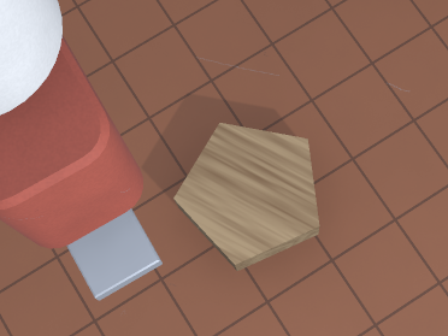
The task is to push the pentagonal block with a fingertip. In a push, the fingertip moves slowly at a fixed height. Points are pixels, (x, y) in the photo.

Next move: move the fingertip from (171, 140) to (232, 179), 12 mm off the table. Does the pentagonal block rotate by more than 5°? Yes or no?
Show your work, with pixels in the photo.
In the photo, it goes mostly right.
The center of mass is at (251, 194).
The push's line passes through the center of mass.
Pushing right, through the center of mass, slides it with almost no turn.
Answer: No
